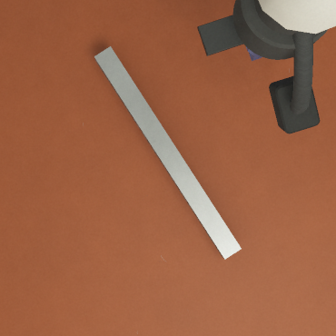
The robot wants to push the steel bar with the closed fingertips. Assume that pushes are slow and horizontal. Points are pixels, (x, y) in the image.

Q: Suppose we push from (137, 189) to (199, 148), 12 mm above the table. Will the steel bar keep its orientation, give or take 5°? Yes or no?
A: No
